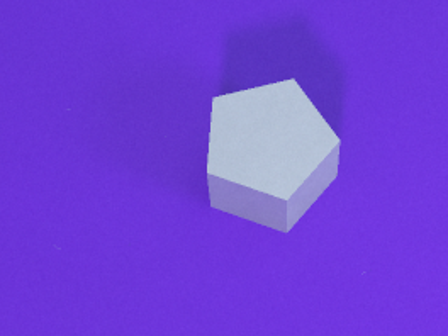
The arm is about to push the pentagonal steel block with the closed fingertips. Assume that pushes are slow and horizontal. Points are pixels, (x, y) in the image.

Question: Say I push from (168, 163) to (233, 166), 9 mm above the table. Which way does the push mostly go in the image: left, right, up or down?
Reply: right

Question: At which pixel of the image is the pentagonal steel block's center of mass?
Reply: (268, 155)

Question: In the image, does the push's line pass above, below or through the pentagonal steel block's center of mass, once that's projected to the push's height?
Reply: Through it

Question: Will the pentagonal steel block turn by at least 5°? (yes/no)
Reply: no
